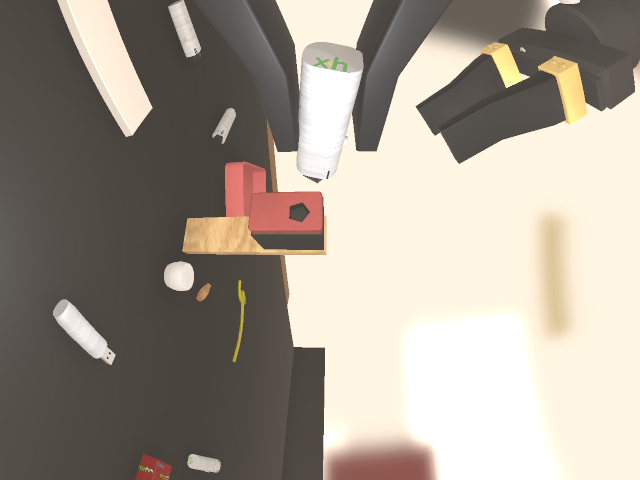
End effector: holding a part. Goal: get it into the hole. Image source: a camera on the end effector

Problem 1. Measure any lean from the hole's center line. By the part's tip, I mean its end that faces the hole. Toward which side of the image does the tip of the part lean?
Left
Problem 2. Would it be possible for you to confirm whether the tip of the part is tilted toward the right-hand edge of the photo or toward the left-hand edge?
It is tilted toward the left-hand edge.
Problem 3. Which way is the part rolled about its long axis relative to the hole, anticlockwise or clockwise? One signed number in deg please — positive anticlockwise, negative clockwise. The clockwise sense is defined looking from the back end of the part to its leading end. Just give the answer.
-11
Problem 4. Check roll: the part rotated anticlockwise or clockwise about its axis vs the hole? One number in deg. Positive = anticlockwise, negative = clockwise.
-11
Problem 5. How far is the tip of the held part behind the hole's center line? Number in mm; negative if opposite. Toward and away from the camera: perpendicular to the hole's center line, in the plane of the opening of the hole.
-3.6
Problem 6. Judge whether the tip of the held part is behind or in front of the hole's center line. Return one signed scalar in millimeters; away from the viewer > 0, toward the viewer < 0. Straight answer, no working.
-3.6
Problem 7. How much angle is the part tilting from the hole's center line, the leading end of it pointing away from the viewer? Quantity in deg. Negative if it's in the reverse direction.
4
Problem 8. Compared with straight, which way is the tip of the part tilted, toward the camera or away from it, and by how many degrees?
Away from the camera, 4°
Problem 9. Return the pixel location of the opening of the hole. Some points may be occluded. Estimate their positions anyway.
x=298, y=212
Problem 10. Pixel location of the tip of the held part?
x=315, y=171
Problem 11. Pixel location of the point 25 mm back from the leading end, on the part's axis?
x=320, y=143
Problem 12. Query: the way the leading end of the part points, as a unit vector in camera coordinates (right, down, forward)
[-0.08, 0.23, 0.97]
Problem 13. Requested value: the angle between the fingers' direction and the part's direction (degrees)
13°
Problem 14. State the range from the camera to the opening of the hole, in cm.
18.2 cm
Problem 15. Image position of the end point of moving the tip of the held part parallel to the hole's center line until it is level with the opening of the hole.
x=319, y=213
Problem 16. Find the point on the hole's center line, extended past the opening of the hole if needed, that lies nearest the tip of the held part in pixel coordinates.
x=287, y=170
